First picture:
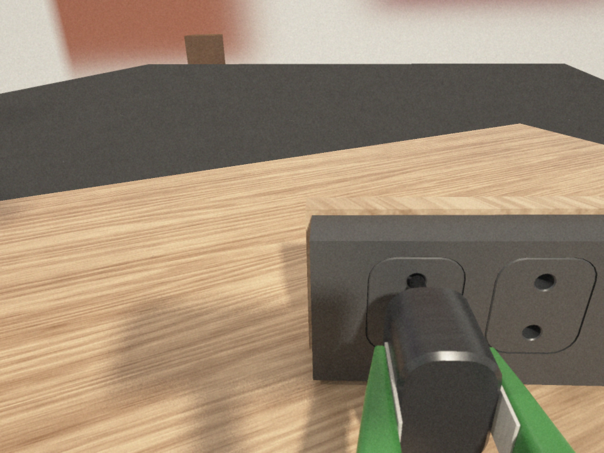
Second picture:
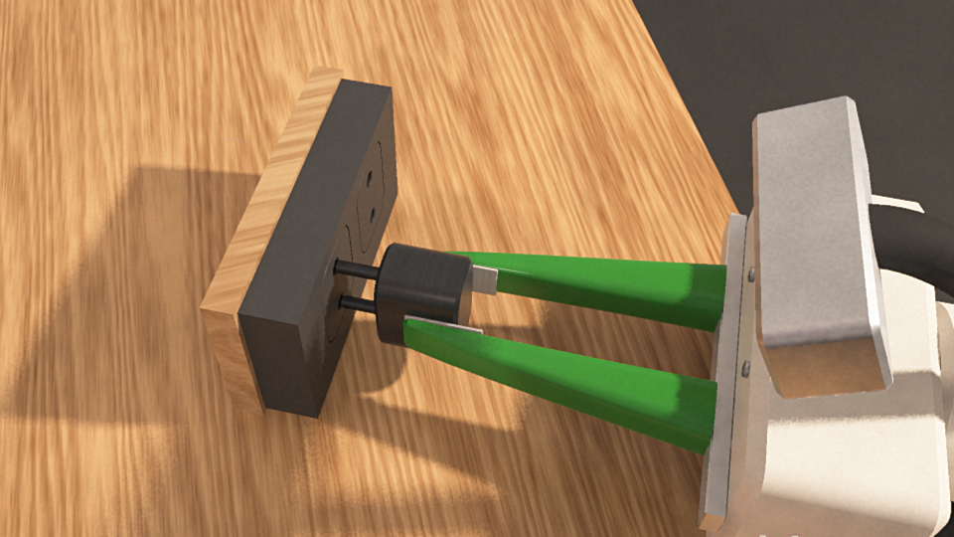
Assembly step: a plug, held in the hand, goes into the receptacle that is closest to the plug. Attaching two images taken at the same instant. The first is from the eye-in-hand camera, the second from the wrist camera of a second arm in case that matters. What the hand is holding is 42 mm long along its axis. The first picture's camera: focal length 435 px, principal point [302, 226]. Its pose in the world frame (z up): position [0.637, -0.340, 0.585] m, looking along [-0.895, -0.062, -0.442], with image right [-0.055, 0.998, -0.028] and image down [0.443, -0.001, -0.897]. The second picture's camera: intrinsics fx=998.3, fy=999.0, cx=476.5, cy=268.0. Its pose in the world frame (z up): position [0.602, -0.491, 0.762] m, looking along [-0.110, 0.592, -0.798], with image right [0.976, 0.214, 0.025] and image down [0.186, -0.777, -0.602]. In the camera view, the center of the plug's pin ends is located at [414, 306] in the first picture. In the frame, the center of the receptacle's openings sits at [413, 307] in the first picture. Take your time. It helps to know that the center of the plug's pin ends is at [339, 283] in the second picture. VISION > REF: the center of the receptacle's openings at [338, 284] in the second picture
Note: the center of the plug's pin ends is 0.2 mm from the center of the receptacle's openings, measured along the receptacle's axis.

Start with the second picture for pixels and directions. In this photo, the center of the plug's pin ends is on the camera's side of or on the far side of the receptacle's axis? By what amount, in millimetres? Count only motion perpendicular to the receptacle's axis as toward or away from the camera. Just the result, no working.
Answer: camera's side, 0.4 mm
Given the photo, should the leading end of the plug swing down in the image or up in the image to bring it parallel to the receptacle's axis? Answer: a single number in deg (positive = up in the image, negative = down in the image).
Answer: 0
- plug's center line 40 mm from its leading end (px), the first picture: [443, 410]
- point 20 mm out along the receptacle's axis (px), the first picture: [426, 351]
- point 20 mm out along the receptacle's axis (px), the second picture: [398, 296]
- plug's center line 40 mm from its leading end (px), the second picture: [459, 307]
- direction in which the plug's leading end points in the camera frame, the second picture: [-0.98, -0.19, 0.12]
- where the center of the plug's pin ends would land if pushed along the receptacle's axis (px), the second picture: [338, 283]
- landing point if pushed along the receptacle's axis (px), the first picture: [413, 305]
